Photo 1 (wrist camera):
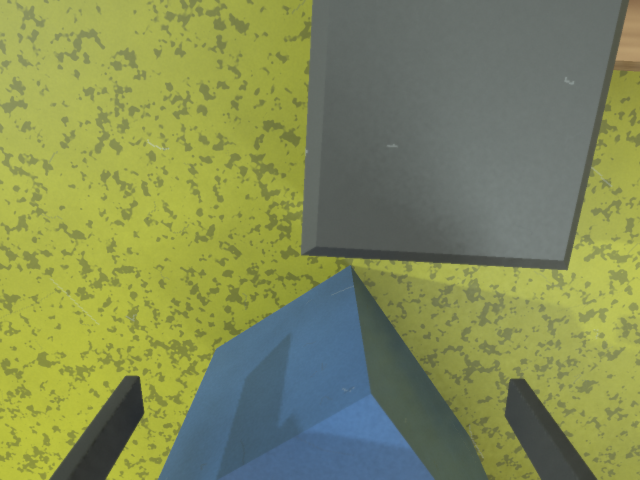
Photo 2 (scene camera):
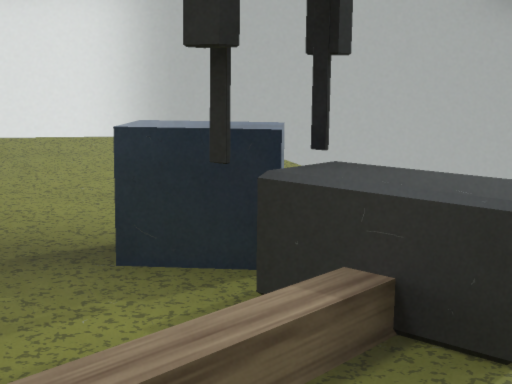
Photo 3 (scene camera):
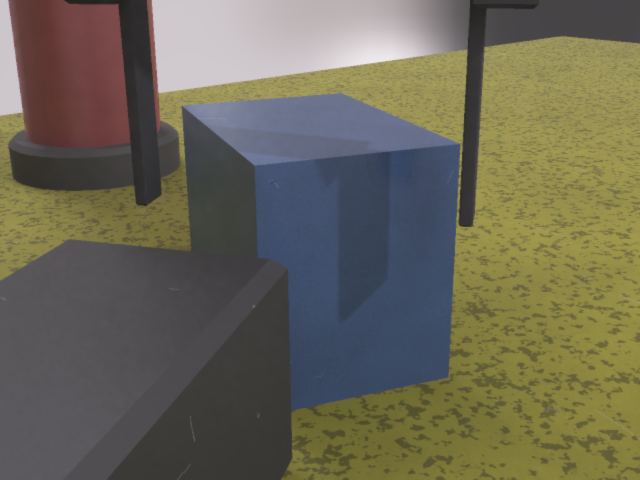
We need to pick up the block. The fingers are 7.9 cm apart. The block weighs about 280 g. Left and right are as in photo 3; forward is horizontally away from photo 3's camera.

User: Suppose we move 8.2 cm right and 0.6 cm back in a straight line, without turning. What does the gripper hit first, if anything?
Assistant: The block
